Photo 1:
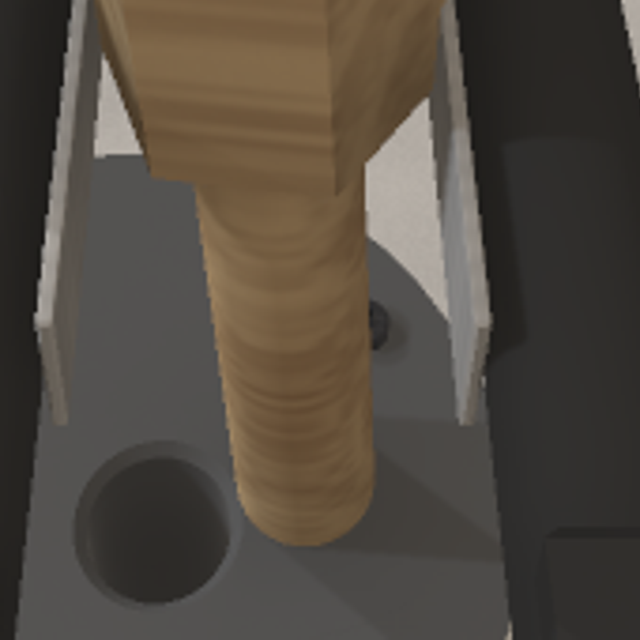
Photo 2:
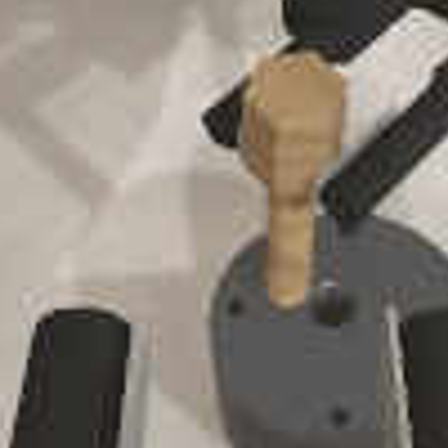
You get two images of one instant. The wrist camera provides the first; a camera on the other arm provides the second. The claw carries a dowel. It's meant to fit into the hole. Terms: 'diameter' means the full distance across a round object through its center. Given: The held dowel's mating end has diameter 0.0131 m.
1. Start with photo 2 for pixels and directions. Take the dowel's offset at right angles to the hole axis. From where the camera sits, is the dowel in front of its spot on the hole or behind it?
behind
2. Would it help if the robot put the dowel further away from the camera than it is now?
No
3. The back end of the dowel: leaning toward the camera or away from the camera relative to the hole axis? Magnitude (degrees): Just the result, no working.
1.1 deg toward
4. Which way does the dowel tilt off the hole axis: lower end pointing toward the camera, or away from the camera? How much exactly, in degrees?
1.1 deg away
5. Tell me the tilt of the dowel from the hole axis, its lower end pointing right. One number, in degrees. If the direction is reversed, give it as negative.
-1.3
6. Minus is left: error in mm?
-13 mm
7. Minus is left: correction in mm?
13 mm
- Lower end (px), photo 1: (305, 476)
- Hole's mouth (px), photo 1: (158, 522)
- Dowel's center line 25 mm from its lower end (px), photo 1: (292, 334)
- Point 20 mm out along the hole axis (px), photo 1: (141, 414)
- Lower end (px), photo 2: (287, 287)
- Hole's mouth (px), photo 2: (331, 304)
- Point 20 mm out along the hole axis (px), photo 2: (334, 267)
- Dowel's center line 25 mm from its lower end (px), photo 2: (289, 240)
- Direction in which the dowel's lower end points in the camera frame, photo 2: [0.00, 0.59, 0.81]
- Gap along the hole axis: 0 mm
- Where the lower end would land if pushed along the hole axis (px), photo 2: (287, 287)
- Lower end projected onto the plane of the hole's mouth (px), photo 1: (305, 478)
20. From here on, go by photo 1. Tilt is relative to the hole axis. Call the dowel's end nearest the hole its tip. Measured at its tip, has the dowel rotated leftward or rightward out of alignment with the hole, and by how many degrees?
Rightward, 1.7°
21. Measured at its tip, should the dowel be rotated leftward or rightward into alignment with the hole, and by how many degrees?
Leftward, 1.7°
